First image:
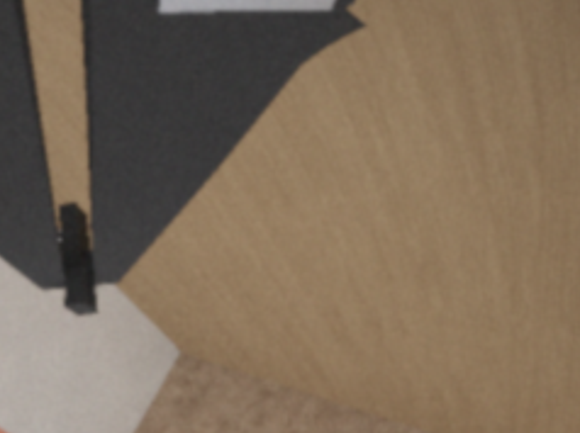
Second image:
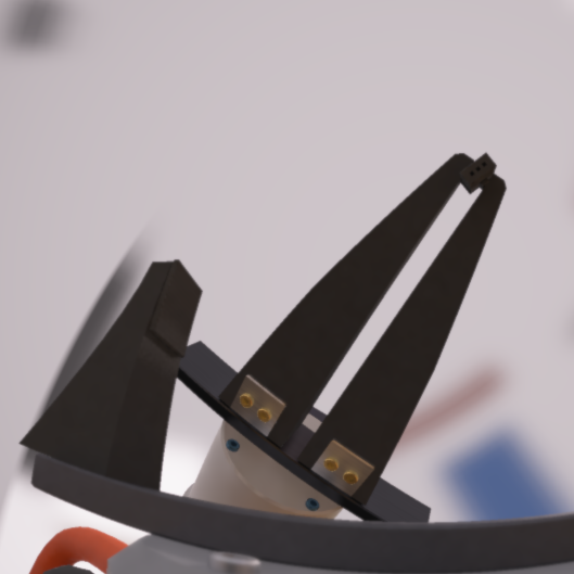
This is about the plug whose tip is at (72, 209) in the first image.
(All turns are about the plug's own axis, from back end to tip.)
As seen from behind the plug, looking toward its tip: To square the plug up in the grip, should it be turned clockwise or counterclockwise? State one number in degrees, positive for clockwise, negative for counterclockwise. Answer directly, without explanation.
18
